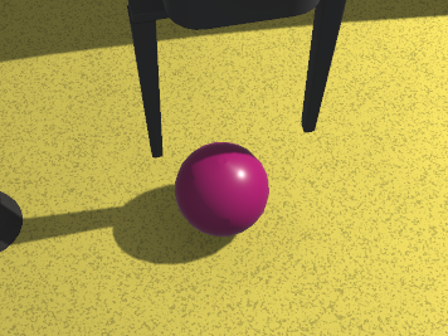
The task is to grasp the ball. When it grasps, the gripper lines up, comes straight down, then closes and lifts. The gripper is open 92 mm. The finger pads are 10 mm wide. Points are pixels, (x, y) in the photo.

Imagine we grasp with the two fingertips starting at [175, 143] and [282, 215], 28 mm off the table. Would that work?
Yes
